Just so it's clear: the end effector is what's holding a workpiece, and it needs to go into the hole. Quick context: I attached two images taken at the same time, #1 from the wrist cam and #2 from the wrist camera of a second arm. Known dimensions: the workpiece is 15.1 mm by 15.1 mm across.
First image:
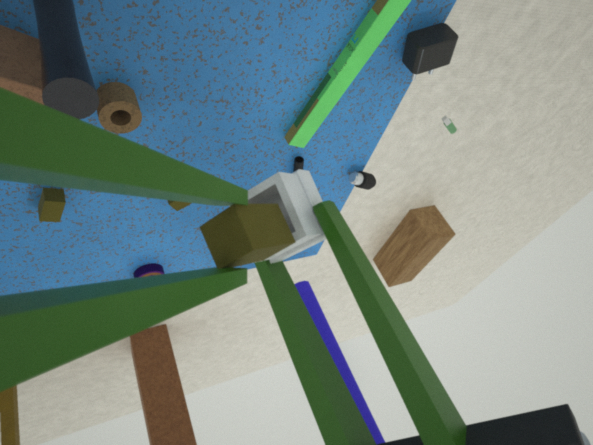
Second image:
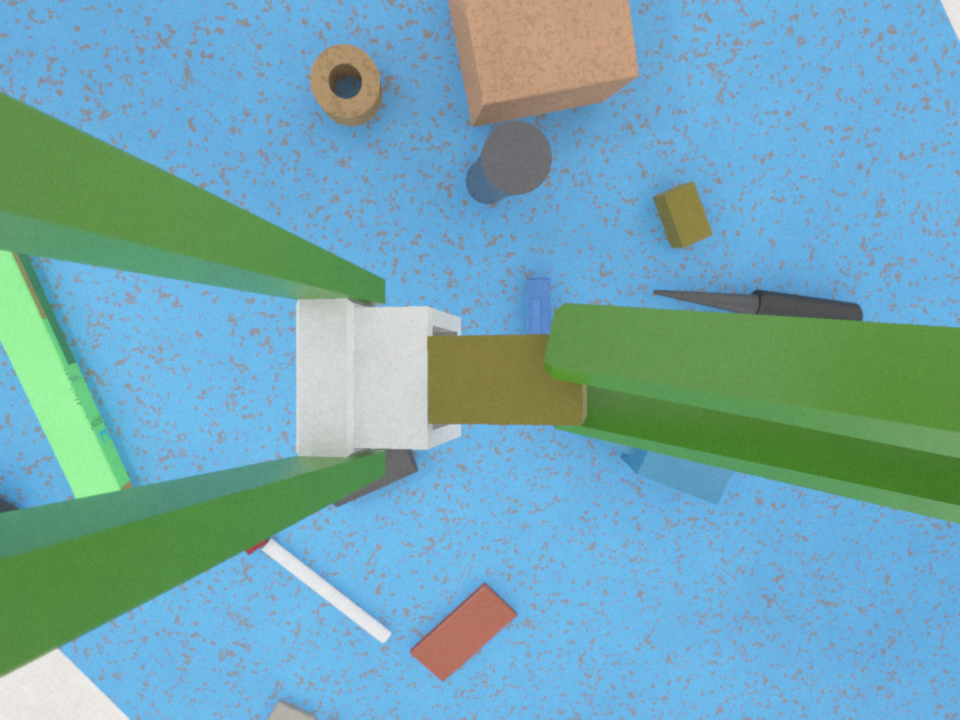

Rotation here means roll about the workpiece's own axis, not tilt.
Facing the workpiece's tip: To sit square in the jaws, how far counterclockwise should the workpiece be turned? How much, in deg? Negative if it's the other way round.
26.8
